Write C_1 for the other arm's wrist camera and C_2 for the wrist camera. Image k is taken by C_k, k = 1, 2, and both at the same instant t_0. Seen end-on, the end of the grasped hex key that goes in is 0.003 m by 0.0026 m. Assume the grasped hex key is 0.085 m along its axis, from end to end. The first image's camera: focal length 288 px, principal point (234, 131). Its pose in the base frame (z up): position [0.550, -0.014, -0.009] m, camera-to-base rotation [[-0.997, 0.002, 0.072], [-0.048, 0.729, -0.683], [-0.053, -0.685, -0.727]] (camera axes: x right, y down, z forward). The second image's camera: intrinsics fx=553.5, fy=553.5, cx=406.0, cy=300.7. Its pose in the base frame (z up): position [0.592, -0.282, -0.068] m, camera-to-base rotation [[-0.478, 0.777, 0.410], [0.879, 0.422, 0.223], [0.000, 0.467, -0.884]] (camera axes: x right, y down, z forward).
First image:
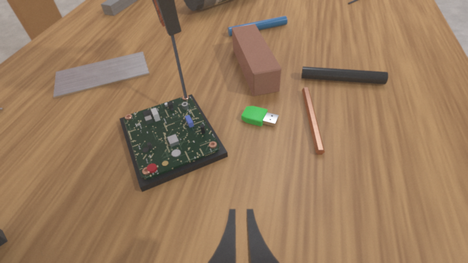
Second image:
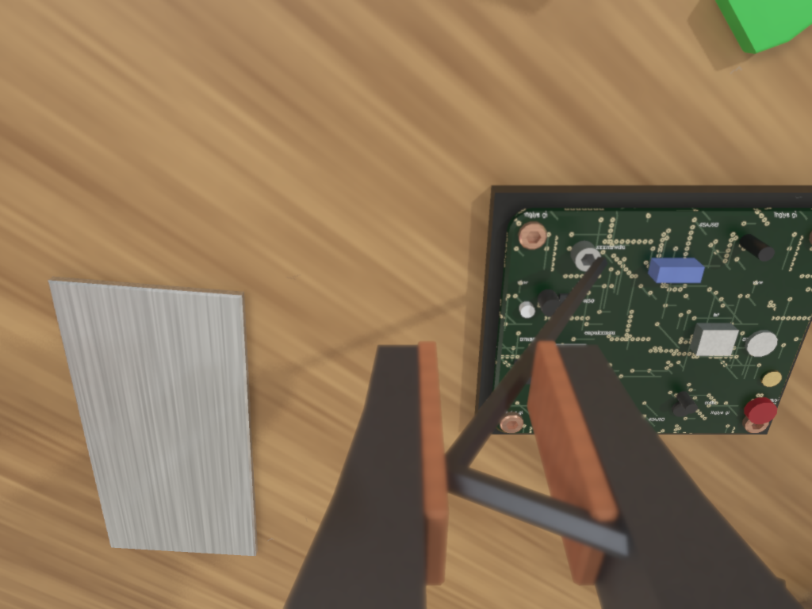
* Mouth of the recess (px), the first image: (184, 104)
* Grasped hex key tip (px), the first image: (186, 98)
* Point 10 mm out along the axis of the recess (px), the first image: (182, 95)
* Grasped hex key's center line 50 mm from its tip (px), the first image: (174, 43)
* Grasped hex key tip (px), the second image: (600, 262)
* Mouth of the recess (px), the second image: (588, 259)
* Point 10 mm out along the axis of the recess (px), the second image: (601, 277)
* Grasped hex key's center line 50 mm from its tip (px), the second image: (537, 349)
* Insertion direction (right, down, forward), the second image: [0.00, -0.47, 0.88]
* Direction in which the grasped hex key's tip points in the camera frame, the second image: [0.48, -0.32, 0.82]
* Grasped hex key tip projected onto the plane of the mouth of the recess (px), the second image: (591, 250)
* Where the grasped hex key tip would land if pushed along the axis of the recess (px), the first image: (187, 103)
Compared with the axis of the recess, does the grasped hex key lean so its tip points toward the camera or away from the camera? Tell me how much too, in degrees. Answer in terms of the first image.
Toward, 29°
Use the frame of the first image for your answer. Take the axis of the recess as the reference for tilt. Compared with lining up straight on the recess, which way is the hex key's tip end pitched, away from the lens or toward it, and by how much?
Toward the lens, 29°
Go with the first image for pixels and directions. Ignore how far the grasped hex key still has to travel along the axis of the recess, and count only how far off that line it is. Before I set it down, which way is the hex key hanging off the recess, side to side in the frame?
Right
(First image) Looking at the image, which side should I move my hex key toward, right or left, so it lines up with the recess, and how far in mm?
Left, 2.4 mm
